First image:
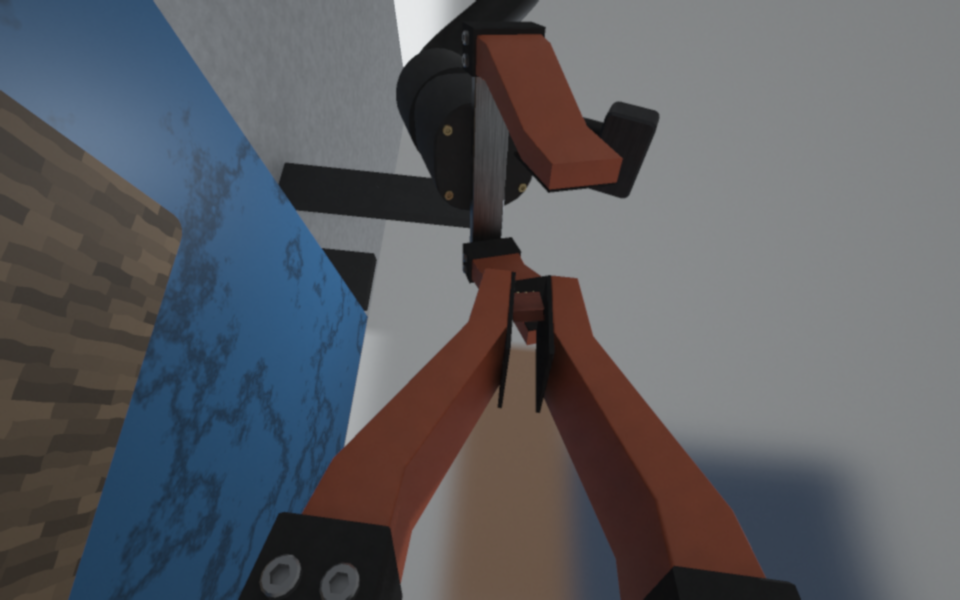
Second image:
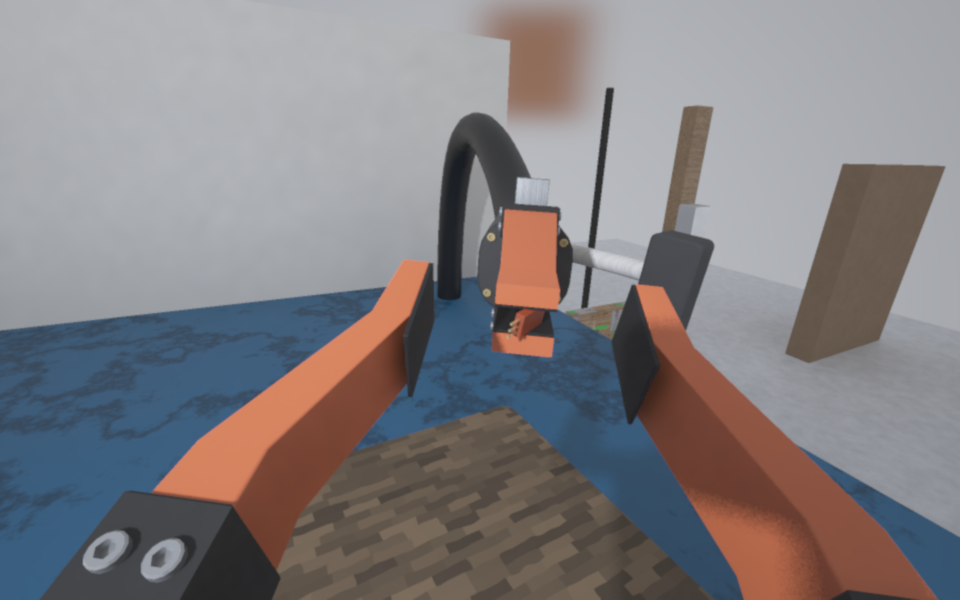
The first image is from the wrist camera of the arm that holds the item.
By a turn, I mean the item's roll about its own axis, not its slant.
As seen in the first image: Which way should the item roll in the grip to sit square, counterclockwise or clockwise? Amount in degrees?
clockwise, 10°
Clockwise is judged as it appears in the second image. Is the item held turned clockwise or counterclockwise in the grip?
clockwise
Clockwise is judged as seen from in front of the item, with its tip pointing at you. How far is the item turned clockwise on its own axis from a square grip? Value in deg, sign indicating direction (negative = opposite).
10
